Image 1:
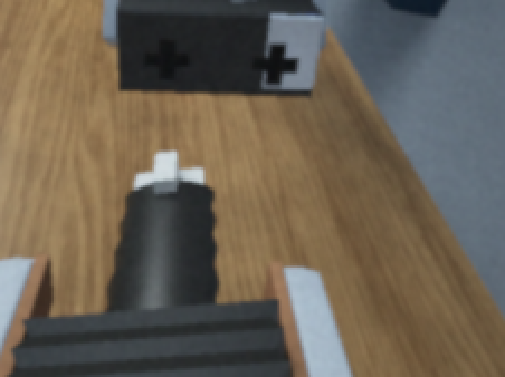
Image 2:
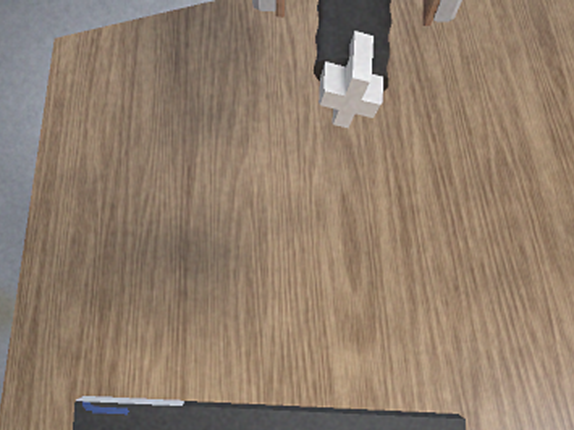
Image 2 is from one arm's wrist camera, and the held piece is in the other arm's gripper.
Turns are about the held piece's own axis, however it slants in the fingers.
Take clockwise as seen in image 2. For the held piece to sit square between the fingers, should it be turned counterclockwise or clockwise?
counterclockwise

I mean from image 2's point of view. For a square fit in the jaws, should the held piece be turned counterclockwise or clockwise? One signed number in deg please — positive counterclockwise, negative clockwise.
10.6
